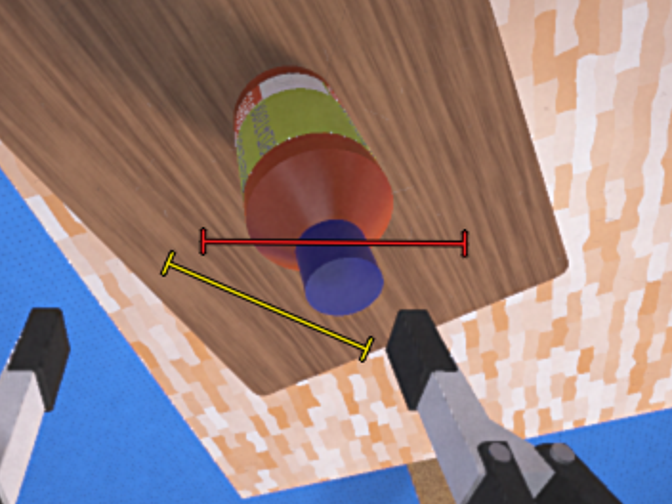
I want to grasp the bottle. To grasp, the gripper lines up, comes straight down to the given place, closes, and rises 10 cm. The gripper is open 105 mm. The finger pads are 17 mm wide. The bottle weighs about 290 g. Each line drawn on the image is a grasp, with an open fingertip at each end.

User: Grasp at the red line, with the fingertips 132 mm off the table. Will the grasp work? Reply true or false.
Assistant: true
